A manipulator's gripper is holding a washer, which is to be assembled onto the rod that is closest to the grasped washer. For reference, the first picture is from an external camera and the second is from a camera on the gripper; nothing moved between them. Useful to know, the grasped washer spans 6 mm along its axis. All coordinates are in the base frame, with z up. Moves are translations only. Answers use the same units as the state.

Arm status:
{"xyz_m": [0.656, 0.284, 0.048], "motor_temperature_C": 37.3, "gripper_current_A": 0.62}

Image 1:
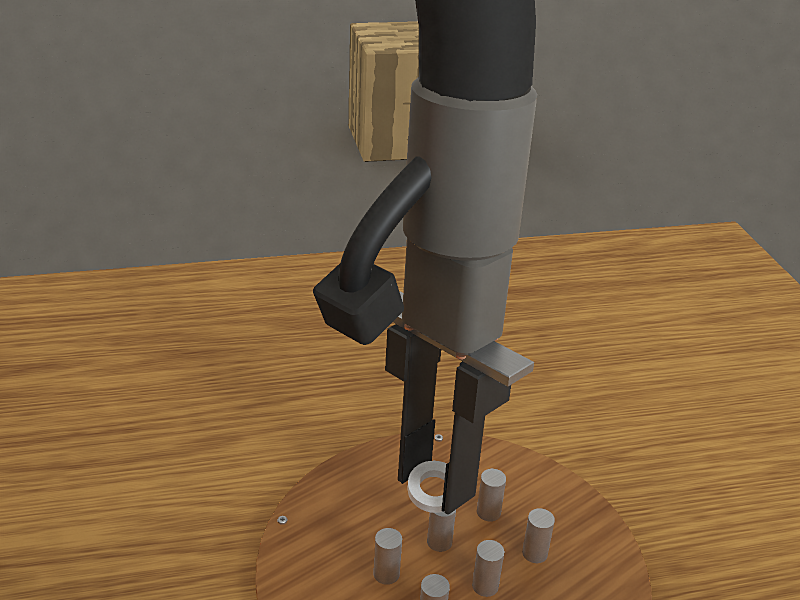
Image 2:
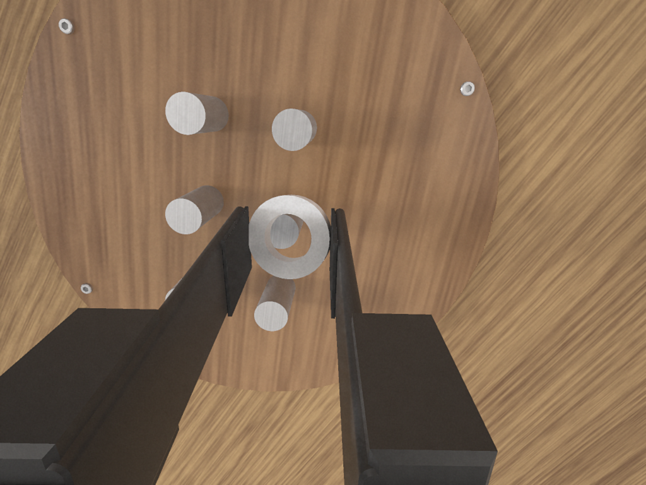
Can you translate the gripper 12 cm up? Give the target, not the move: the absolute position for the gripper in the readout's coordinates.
[0.656, 0.284, 0.168]
